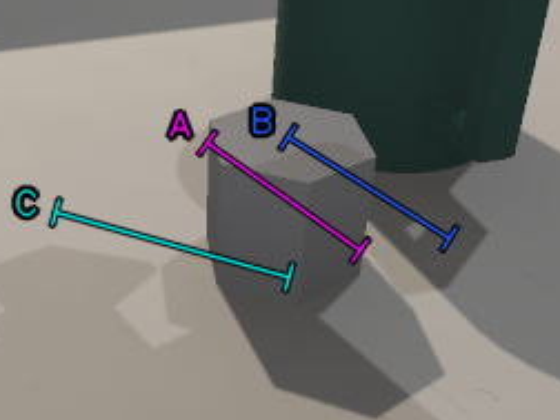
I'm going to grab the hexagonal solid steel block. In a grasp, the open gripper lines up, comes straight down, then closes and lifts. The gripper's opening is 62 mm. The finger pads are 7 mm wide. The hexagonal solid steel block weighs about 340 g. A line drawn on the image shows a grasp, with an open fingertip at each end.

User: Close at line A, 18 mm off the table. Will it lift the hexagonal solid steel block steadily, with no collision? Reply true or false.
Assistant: true
